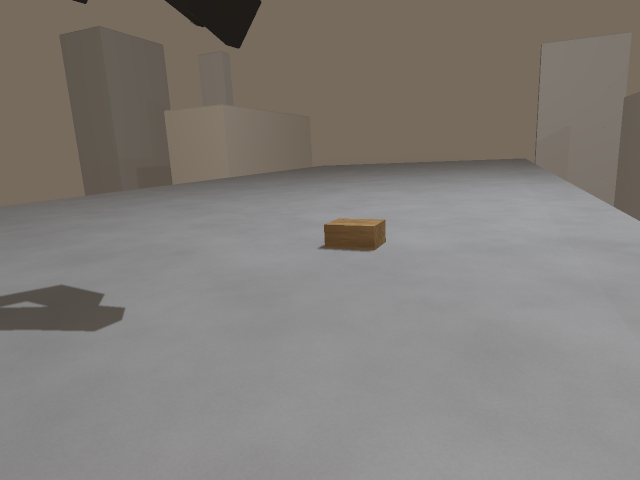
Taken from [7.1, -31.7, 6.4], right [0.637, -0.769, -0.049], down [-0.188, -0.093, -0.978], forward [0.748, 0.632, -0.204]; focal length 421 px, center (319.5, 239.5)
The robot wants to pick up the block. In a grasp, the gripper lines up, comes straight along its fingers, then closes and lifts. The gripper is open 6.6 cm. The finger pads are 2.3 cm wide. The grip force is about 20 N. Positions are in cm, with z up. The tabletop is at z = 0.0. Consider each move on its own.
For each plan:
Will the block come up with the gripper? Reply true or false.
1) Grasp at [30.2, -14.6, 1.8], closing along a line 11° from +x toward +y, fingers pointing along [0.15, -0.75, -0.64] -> true
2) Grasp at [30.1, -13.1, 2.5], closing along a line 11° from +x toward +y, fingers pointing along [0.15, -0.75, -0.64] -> false
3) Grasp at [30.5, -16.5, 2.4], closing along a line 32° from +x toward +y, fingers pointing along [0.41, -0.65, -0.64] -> false
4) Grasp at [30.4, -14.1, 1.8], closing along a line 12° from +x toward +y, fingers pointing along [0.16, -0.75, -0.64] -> true
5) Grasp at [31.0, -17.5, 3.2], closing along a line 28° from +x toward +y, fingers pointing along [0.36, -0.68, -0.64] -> false
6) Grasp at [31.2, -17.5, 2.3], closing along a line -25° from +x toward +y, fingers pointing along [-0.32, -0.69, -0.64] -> false
